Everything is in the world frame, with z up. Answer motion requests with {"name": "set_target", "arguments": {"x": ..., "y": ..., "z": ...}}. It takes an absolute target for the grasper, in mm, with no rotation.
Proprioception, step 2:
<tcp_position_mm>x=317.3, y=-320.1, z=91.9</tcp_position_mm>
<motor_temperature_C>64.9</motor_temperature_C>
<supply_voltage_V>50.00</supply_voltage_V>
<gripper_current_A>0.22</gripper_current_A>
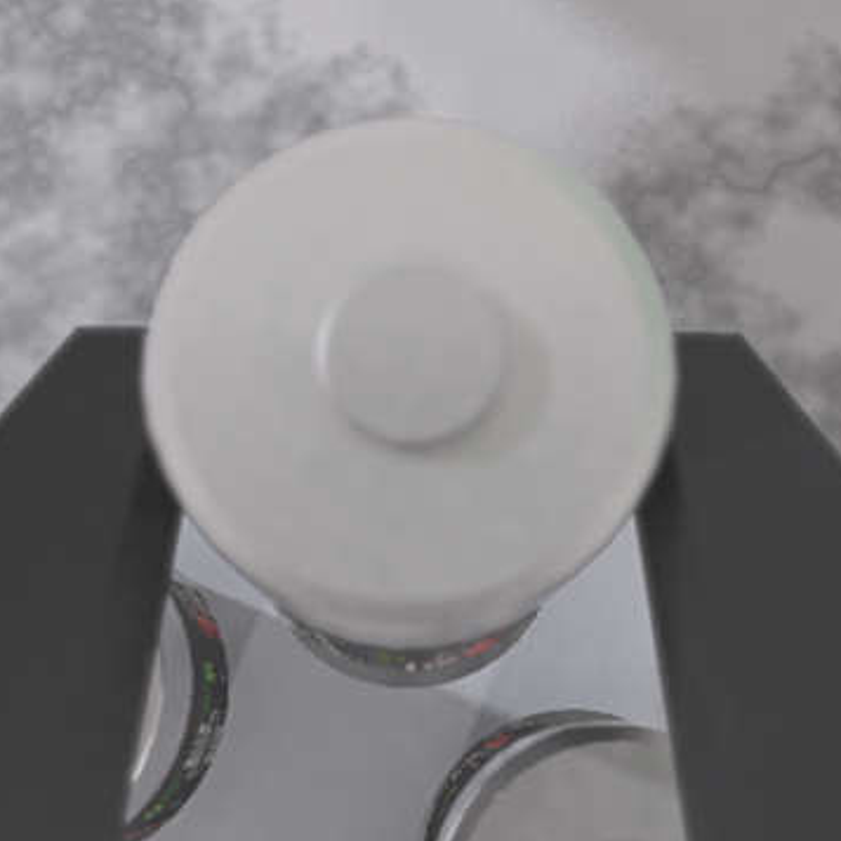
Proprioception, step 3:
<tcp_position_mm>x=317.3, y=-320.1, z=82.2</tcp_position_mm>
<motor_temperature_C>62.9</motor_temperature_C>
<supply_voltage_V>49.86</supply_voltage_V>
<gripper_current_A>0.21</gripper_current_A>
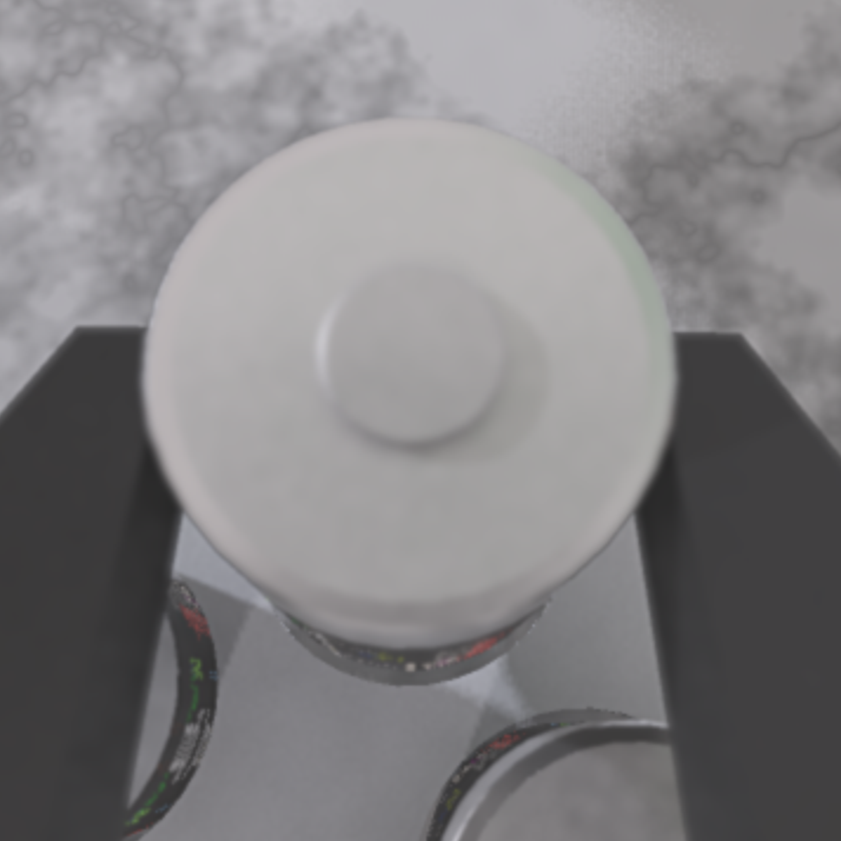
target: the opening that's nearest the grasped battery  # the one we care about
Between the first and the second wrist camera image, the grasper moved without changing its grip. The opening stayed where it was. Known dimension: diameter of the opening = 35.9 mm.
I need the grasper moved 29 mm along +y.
{"name": "set_target", "arguments": {"x": 317.3, "y": -291.1, "z": 82.2}}
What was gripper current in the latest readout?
0.21 A
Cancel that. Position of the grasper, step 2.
x=317.3, y=-320.1, z=91.9
